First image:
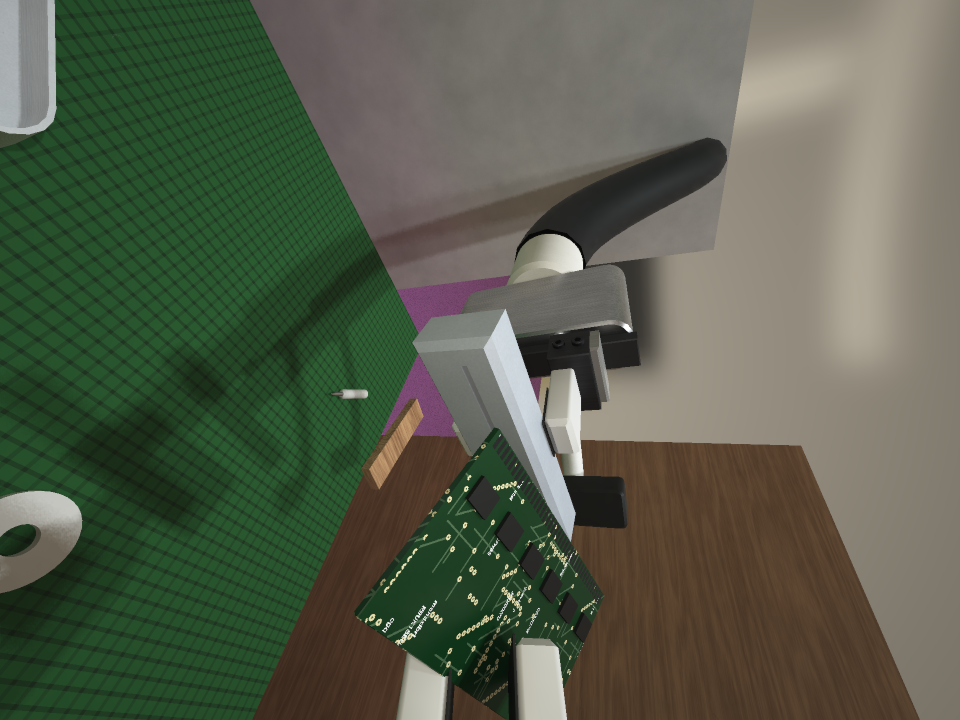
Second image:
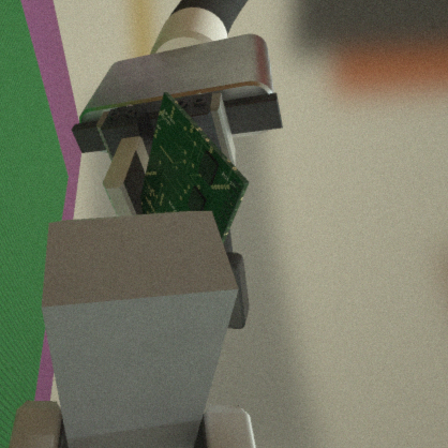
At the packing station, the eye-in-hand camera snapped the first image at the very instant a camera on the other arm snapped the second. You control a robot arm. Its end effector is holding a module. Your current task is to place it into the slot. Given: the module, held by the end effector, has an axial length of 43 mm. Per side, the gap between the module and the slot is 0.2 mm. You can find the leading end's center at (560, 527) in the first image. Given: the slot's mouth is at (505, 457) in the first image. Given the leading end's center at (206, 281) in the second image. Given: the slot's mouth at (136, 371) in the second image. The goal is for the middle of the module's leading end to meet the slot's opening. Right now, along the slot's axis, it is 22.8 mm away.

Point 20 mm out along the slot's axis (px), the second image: (128, 295)
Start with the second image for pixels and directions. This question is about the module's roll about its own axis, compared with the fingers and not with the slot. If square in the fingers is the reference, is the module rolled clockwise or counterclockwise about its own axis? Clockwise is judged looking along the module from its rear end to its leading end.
Counterclockwise
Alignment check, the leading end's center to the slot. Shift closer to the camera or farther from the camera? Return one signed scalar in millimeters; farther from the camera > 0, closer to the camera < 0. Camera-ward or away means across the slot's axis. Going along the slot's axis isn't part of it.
-5.4
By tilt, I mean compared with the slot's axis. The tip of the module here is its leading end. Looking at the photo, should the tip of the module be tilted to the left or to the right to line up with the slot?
To the left.
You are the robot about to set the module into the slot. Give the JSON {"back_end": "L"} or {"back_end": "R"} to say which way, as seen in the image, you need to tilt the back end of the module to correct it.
{"back_end": "R"}
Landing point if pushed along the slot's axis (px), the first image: (573, 460)
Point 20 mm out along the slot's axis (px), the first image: (487, 508)
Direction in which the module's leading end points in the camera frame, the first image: [0.58, -0.65, 0.48]
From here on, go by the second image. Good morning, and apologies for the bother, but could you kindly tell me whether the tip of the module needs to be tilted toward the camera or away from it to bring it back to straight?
Toward
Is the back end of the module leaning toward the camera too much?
Yes
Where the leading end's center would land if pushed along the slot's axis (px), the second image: (228, 363)
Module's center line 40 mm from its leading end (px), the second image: (147, 188)
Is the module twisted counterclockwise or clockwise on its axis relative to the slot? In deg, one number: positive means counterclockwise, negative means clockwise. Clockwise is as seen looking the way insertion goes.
7.2
